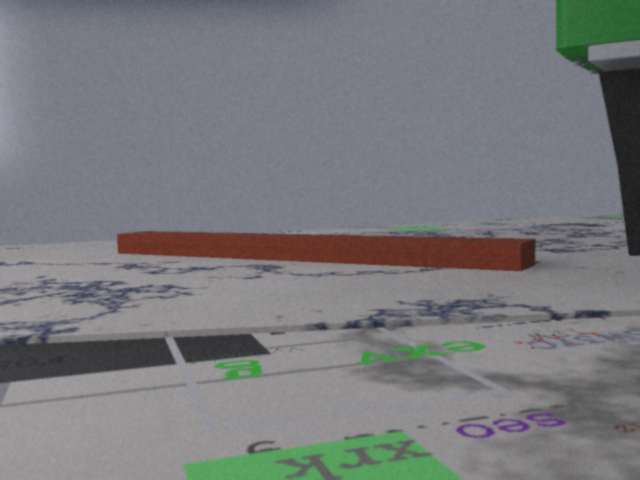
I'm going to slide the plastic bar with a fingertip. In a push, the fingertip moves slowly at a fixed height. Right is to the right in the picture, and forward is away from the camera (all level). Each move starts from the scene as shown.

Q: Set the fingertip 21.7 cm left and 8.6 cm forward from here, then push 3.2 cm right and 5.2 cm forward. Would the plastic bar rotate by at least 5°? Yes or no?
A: Yes

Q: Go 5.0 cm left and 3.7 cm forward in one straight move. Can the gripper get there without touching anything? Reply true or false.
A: false

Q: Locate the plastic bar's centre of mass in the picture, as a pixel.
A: [295, 247]
